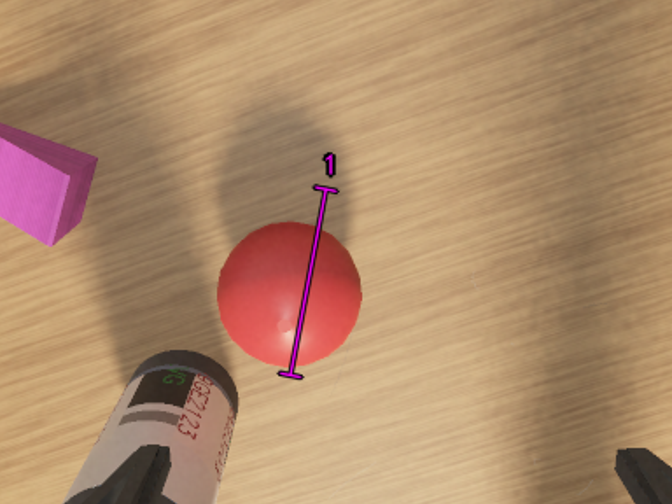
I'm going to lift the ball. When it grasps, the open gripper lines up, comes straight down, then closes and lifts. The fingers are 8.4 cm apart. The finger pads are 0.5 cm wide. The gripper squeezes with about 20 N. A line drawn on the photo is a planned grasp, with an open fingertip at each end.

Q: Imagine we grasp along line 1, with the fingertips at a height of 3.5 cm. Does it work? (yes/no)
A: yes
